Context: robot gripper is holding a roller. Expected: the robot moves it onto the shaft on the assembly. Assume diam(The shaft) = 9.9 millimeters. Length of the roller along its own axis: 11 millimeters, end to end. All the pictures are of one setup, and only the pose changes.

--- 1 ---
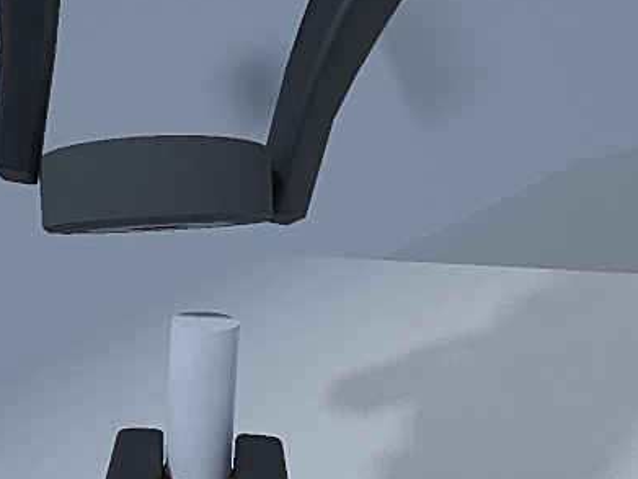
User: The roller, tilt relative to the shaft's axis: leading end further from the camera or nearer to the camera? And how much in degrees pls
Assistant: 7.0 degrees nearer

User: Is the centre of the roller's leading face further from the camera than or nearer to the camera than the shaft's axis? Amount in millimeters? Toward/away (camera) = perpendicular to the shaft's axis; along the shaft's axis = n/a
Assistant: 7.1 mm further
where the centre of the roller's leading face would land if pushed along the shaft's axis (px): (157, 306)
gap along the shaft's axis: 12.5 mm

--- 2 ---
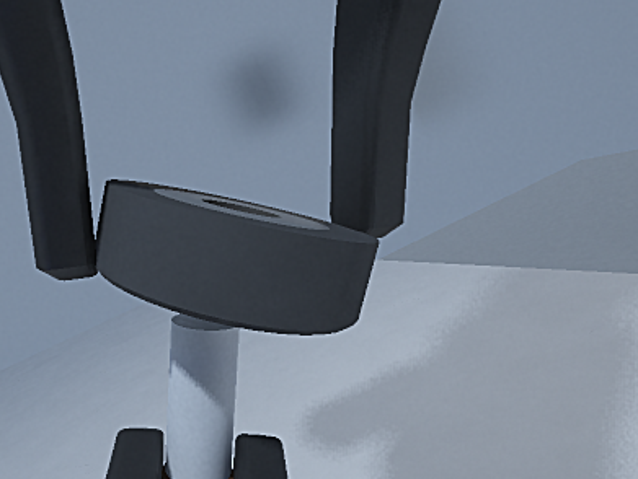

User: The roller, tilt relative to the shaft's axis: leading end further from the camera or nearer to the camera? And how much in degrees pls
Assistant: 2.0 degrees further

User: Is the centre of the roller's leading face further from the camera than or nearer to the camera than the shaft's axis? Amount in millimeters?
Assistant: 5.6 mm nearer
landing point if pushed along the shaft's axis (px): (220, 332)
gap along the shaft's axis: 6.3 mm
